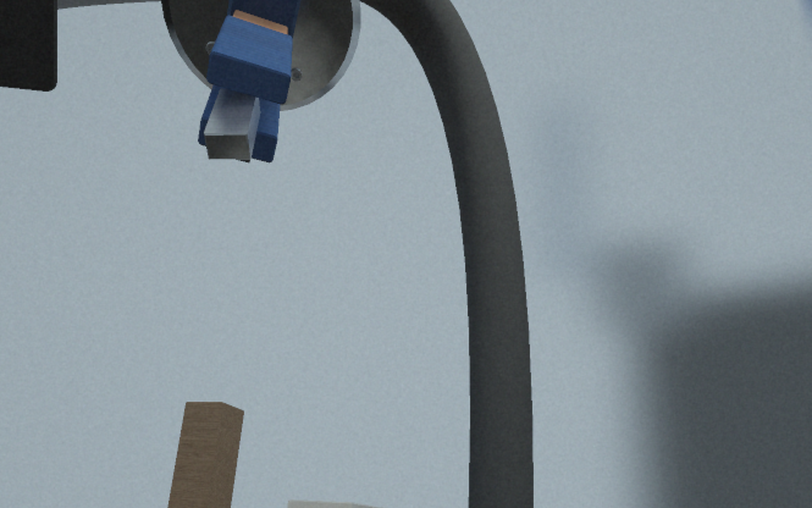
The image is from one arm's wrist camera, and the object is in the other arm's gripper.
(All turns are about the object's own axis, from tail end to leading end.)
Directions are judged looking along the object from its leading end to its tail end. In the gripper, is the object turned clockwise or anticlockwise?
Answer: anticlockwise

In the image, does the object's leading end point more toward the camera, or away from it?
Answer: toward
